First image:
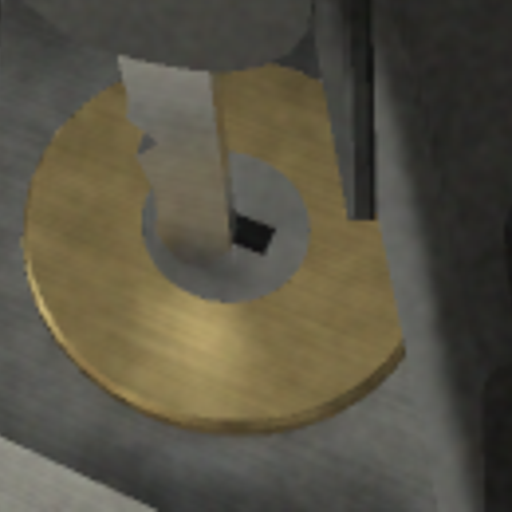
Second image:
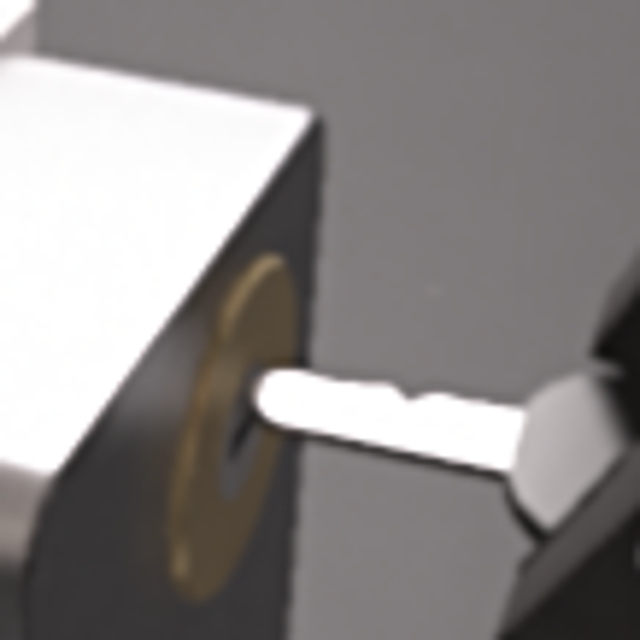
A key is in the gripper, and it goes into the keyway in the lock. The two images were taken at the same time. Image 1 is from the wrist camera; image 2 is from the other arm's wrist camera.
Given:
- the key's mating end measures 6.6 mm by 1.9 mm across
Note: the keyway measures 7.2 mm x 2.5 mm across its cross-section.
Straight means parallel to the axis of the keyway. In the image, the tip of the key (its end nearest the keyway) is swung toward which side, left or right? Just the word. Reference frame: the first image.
right
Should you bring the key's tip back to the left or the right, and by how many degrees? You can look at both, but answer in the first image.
The left, 2°
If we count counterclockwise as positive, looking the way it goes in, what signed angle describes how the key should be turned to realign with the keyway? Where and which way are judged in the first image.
-8°
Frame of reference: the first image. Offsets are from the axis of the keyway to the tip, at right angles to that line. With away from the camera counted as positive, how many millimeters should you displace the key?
2.4 mm
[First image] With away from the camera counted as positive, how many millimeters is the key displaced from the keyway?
-2.4 mm
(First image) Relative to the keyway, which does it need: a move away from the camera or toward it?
away
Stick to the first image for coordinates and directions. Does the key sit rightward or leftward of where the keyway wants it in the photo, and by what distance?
Leftward, 2.5 mm
